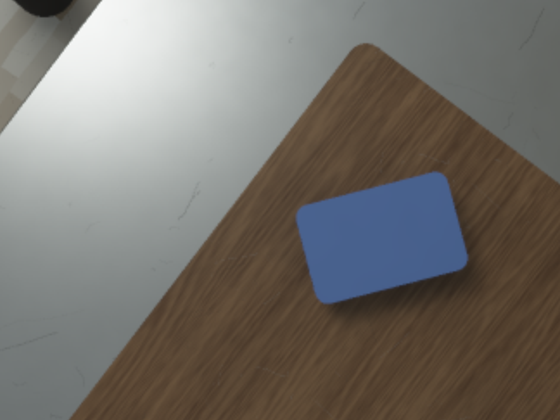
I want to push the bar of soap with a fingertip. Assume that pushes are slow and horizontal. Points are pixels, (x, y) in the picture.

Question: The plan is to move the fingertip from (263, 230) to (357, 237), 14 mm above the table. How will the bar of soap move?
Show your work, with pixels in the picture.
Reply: In the picture, it goes mostly right.
The center of mass is at (379, 237).
The push's line passes through the center of mass.
Pushing right, through the center of mass, slides it with almost no turn.
Answer: It slides along with almost no turn.
